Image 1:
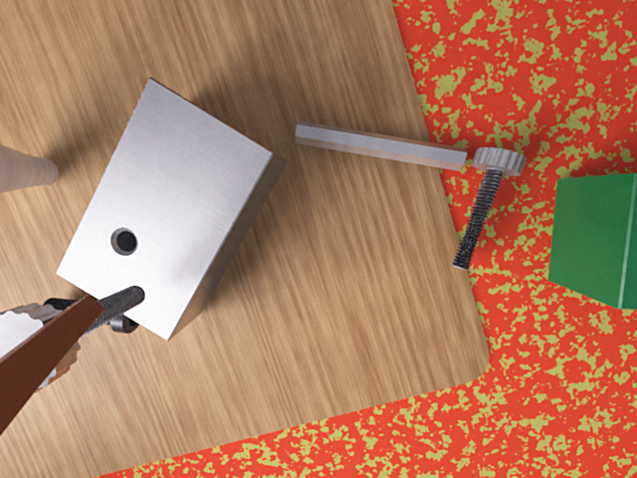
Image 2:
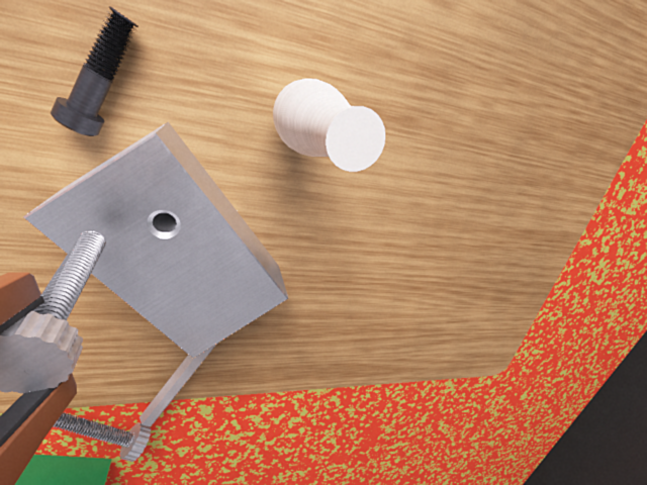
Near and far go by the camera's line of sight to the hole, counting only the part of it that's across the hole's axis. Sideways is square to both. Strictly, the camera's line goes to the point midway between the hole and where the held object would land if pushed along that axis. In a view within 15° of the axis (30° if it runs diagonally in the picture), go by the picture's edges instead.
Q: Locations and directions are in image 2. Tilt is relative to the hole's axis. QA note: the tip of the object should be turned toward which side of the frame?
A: Right
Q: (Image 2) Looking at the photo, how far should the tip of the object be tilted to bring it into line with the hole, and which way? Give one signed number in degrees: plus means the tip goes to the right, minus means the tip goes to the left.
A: 3.5°
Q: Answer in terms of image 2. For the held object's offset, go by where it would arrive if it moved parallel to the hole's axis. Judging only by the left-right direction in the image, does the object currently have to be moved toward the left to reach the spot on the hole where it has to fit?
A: No
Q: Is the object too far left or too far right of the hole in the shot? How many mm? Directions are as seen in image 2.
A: Left, 17 mm
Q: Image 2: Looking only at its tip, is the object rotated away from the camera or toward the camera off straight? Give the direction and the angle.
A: Toward the camera, 5.7°
